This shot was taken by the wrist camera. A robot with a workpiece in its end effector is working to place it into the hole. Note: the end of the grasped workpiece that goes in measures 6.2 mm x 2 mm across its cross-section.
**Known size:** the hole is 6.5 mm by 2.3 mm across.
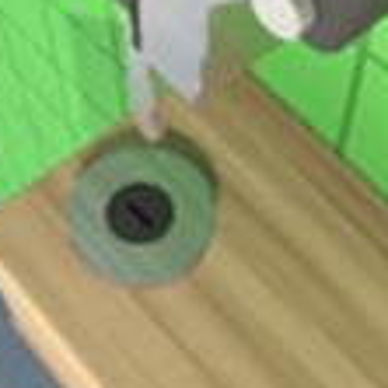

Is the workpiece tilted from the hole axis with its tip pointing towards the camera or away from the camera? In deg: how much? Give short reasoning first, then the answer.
If it were straight, the workpiece would be seen about 32° from end-on
It's seen about 34° from end-on
Its rear end leans 34 - 32 = 2° away from the camera, so its tip points towards the camera
Answer: towards, 2 degrees

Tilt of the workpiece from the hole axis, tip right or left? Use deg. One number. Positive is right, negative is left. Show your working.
Tip at x=152, y=135
10 mm back along its center line: x=149, y=95
If it were straight, that would be at x=150, y=98
The difference has a component of 0.3 px left
At about 7.07 px/mm, that's 0.3 / 7.07 = 0.0 mm
Its rear end leans asin(0.0 / 10) = 0° that way
Answer: 0

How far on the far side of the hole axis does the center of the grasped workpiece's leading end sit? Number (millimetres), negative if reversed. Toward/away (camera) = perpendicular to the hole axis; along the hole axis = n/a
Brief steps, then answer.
Tip at x=152, y=135, hole at x=140, y=213
Gap along the axis ≈ 21.6 mm
Pushed straight in, it lands at x=156, y=200
Its miss has a component of 11.3 px away from the camera
Scale that way ≈ 5.16 px/mm
Offset = 11.3 / 5.16 = 2.2 mm
Answer: 2.2

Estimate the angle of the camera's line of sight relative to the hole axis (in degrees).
26 degrees

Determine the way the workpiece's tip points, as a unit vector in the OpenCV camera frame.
[0.02, 0.51, 0.86]

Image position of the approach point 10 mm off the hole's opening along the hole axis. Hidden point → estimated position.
x=137, y=185

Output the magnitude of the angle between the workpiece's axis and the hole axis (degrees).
3 degrees

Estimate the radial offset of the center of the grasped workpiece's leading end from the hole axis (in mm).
3.7 mm
